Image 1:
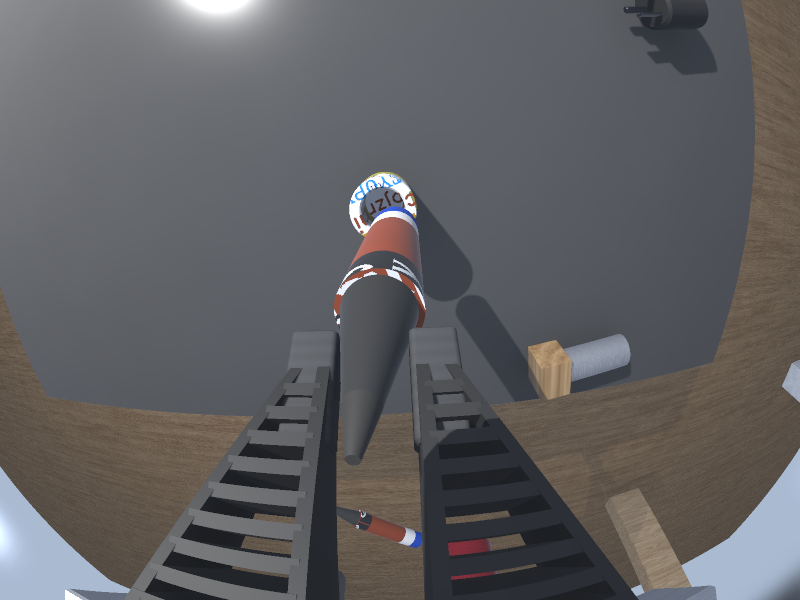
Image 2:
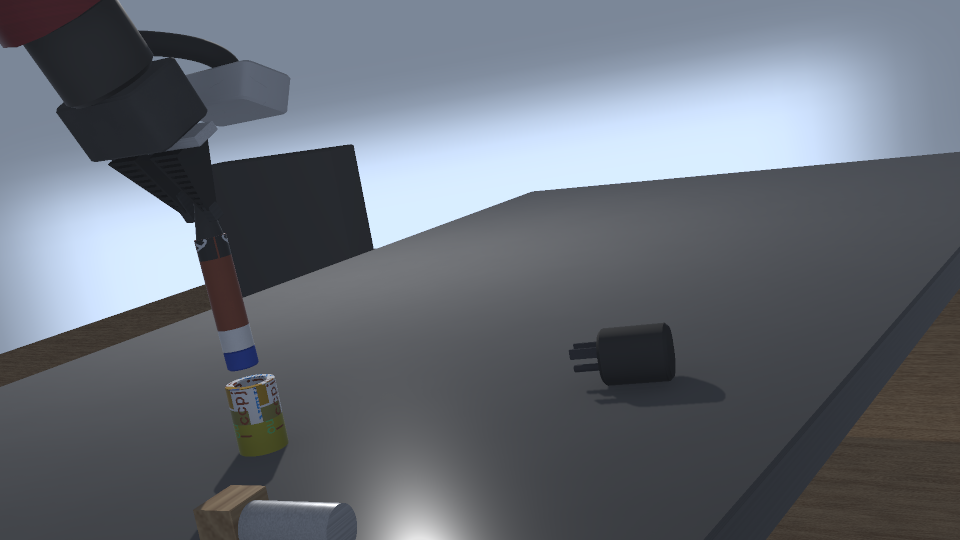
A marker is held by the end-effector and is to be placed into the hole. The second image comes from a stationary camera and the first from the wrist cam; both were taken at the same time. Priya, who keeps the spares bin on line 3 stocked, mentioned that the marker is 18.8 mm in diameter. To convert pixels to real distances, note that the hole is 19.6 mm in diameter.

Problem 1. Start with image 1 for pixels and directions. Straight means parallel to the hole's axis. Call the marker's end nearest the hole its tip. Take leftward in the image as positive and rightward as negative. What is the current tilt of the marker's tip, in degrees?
-3°
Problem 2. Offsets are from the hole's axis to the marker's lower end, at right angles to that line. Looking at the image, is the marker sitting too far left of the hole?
No
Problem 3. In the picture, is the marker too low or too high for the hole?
It's too low in the picture.
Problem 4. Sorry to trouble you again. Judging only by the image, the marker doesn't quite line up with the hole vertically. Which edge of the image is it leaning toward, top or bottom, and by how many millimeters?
Bottom, 6.0 mm
